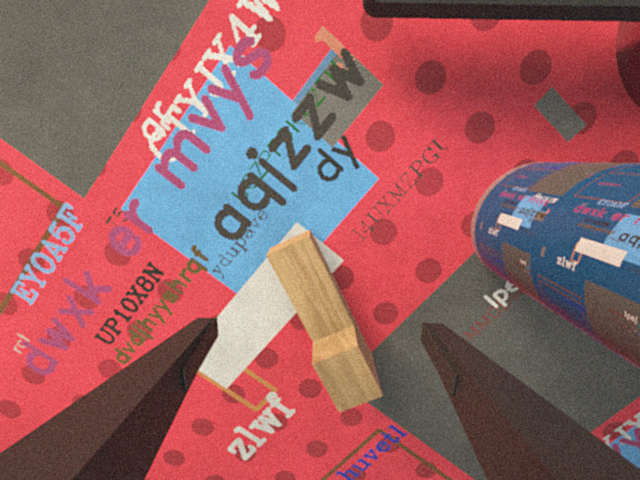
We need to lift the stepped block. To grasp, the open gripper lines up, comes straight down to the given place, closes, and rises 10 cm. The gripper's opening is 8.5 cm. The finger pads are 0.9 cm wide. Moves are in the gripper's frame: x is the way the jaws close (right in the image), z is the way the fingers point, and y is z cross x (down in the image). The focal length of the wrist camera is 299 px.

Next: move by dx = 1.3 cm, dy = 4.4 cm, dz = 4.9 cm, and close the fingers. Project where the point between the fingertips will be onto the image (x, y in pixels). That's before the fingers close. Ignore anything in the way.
[339, 348]

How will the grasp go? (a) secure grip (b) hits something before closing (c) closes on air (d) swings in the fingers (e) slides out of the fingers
a

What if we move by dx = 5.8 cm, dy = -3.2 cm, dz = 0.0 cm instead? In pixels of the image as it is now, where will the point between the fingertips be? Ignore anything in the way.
[469, 259]

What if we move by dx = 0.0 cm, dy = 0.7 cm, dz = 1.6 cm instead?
[319, 323]

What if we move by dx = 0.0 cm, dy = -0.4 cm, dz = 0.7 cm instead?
[320, 310]

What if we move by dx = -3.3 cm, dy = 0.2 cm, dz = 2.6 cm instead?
[253, 302]
